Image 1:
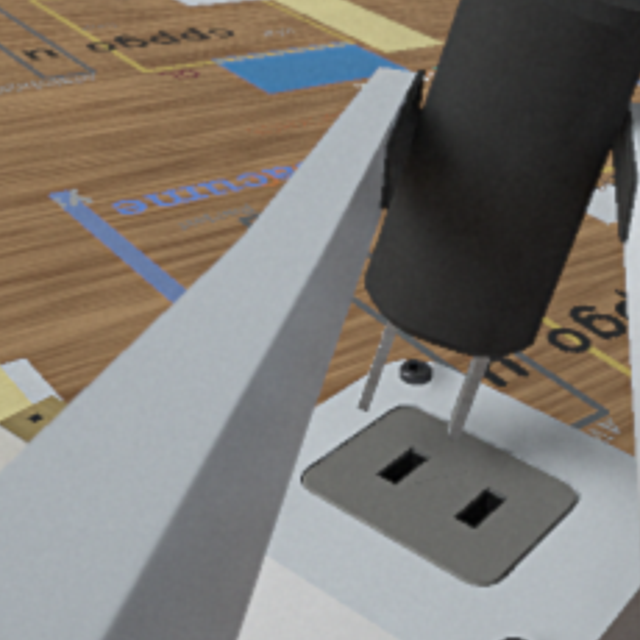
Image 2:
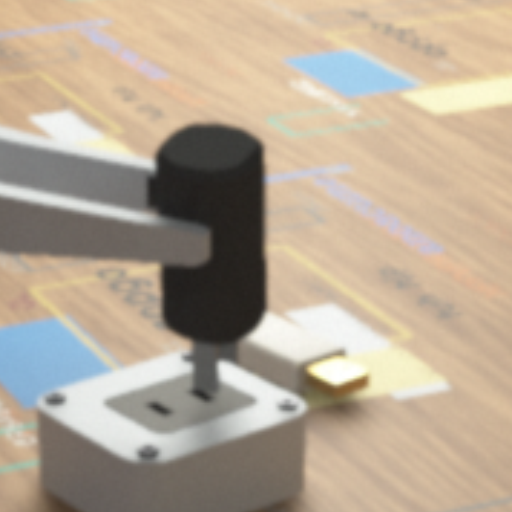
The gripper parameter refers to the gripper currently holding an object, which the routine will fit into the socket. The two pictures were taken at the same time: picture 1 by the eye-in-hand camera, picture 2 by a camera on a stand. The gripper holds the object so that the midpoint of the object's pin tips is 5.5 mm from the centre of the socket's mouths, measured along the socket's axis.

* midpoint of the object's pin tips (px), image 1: (409, 414)
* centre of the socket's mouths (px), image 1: (442, 485)
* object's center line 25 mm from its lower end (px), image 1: (468, 255)
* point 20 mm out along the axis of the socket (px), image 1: (459, 355)
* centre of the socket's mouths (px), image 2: (180, 401)
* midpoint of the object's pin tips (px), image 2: (216, 376)
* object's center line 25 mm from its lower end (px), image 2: (213, 289)
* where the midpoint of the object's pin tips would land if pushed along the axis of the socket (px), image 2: (216, 397)
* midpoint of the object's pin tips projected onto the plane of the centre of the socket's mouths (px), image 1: (405, 448)

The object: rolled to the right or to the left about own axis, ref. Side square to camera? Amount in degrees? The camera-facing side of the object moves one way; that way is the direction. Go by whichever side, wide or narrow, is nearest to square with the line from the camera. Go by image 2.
left, 23°

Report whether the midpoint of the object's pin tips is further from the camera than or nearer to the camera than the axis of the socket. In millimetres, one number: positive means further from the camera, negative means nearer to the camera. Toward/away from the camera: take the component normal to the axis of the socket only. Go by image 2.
2.7

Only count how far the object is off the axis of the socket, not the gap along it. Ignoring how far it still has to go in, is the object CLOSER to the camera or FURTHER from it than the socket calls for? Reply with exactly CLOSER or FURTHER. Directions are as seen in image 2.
FURTHER

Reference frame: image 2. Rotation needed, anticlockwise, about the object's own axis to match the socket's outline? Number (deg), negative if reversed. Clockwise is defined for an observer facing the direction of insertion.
-29

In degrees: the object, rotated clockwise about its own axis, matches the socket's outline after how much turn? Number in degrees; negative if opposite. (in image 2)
29

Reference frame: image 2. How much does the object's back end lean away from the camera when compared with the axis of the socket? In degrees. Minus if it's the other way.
-12

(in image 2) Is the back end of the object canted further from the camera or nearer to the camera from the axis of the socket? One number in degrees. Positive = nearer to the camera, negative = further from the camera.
12

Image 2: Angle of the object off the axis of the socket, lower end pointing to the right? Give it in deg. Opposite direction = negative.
1
